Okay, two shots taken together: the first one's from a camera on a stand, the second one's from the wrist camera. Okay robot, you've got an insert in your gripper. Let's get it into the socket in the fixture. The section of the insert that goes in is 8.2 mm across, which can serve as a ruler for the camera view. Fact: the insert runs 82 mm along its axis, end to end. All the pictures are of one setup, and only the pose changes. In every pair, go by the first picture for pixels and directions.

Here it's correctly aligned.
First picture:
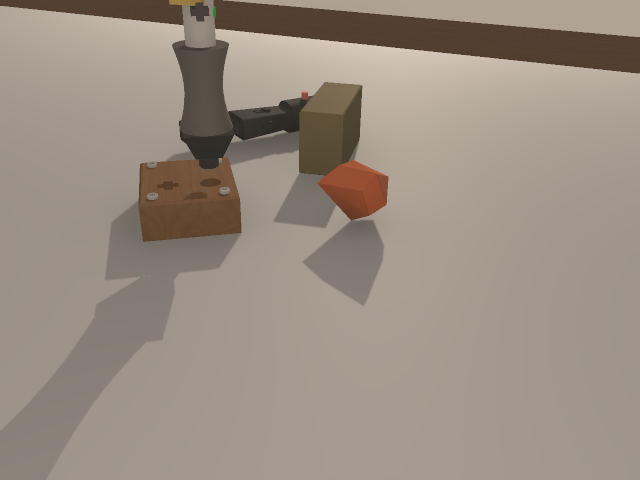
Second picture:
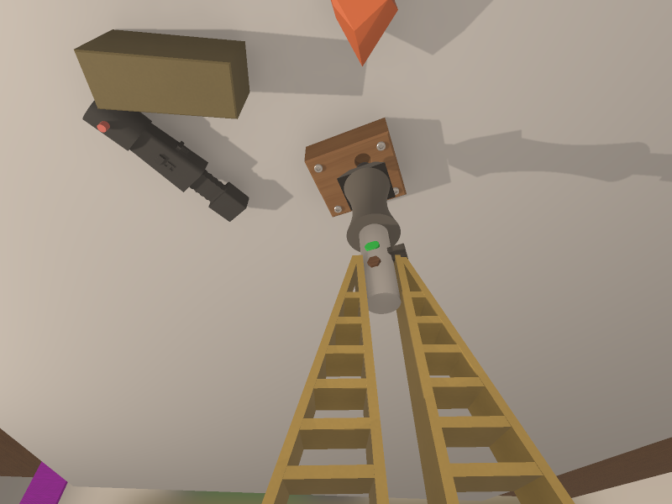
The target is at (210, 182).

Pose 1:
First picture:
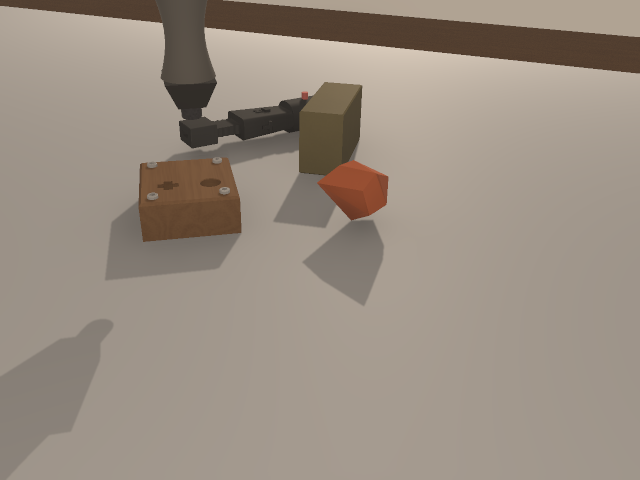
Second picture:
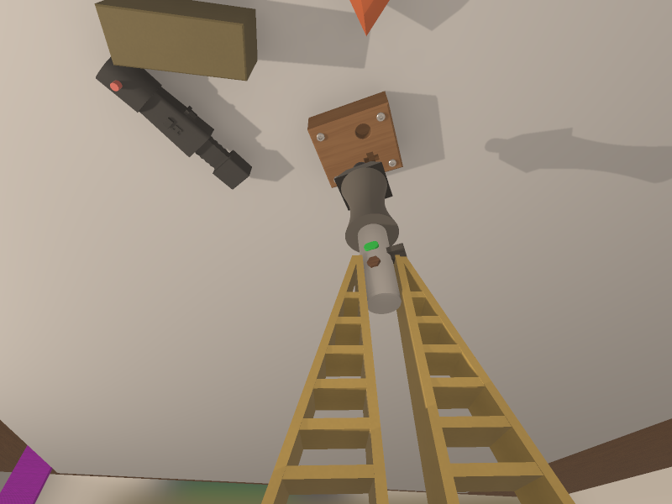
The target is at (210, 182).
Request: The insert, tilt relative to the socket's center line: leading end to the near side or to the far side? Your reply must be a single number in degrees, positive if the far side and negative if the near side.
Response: 1
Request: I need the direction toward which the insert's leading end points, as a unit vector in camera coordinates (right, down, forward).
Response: [-0.01, 0.87, 0.50]
